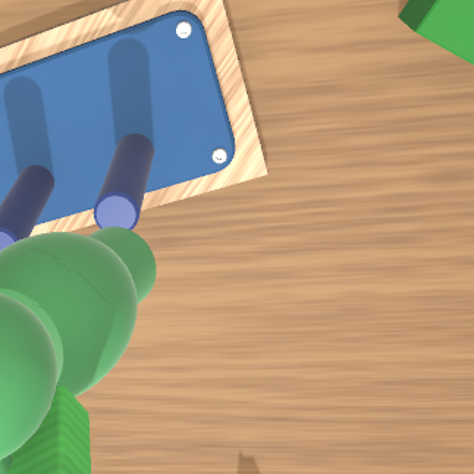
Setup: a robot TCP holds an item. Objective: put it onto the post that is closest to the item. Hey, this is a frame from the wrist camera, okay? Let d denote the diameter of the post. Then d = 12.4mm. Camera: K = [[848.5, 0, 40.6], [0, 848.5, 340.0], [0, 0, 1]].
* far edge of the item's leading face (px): [105, 303]
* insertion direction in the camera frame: [0.18, -0.48, 0.86]
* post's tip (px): [115, 214]
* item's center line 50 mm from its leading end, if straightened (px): [87, 378]
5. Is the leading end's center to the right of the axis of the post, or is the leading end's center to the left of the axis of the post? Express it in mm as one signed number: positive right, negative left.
3.8
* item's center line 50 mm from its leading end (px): [21, 337]
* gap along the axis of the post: 32.0 mm
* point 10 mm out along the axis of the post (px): [111, 228]
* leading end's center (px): [117, 267]
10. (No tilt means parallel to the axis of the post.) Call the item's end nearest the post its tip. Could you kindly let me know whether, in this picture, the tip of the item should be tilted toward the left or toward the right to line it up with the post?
The tip should be tilted toward the left.
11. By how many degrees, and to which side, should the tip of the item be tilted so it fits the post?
16° to the left
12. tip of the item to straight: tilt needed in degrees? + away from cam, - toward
-4°
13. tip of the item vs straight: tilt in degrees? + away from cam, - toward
+4°
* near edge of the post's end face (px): [120, 196]
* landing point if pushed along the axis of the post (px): [129, 218]
